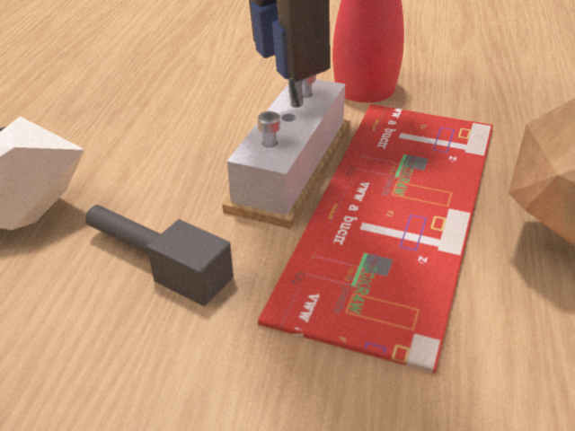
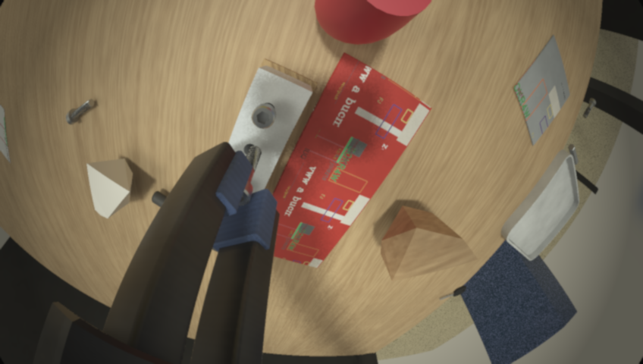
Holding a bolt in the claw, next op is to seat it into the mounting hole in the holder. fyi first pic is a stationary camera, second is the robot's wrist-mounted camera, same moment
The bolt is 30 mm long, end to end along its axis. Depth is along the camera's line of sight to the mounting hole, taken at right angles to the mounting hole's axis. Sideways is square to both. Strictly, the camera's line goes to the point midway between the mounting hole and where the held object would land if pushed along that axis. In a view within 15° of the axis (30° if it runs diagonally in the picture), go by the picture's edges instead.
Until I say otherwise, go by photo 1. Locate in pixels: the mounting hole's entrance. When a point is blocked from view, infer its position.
(288, 117)

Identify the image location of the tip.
(296, 104)

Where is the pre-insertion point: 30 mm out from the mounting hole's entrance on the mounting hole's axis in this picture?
(287, 53)

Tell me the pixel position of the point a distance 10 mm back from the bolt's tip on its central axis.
(295, 84)

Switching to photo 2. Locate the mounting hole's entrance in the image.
(250, 150)

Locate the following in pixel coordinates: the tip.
(255, 150)

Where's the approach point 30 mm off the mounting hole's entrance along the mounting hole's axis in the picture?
(234, 184)

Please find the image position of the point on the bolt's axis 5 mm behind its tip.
(253, 156)

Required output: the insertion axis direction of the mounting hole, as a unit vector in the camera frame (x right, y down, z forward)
[-0.08, -0.53, 0.85]

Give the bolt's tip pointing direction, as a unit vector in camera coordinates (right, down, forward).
[-0.01, -0.62, 0.78]

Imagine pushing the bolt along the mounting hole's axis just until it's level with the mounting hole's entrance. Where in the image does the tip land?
(257, 146)

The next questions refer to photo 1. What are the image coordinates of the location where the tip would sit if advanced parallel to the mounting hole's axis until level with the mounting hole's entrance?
(296, 114)

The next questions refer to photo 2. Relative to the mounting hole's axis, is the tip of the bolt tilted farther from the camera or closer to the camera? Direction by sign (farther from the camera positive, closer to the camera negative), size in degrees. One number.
-8

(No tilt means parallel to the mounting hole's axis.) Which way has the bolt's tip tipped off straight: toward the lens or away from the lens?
Toward the lens, by 8°.

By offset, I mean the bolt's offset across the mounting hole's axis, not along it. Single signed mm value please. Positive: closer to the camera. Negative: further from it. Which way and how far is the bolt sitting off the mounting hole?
3

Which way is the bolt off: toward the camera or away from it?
Toward the camera, 3 mm.

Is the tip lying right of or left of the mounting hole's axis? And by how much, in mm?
right, 2 mm

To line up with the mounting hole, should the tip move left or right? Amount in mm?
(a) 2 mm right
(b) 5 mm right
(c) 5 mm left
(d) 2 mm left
d

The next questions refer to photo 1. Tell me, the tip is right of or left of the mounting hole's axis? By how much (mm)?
right, 4 mm
